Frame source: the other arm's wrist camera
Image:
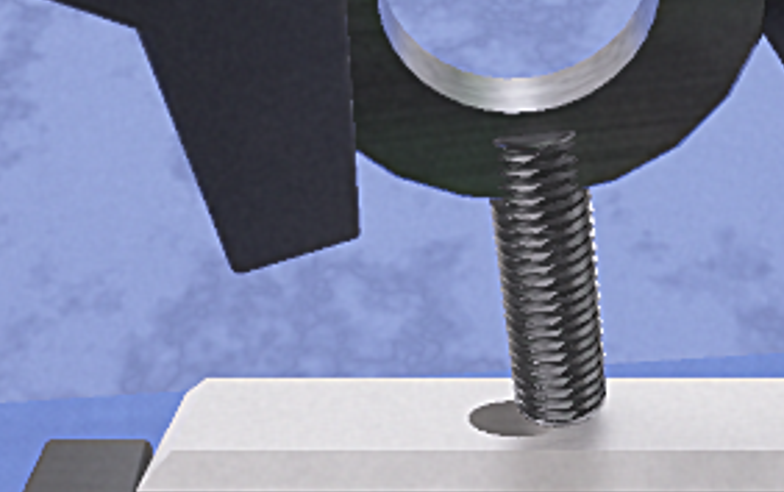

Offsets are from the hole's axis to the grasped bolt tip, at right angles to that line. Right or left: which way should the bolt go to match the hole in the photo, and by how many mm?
Left, 2.8 mm

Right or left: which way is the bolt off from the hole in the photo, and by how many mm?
Right, 2.8 mm

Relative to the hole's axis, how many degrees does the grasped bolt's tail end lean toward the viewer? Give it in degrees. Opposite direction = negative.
20

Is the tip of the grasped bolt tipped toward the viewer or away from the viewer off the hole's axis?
Away

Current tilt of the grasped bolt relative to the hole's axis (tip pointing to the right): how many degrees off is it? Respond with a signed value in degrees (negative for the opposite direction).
5

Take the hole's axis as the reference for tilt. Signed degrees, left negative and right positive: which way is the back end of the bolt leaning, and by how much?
-5°
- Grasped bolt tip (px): [561, 398]
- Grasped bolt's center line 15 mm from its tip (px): [541, 205]
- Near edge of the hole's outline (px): [516, 437]
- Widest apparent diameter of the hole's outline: 97 px
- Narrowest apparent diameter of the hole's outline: 37 px
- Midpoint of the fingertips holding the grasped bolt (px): [515, 23]
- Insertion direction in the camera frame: [0.00, 0.95, 0.31]
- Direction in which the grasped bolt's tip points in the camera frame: [0.10, 0.78, 0.62]
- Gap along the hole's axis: 1.1 mm
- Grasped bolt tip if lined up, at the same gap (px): [516, 401]
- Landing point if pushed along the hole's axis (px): [561, 414]
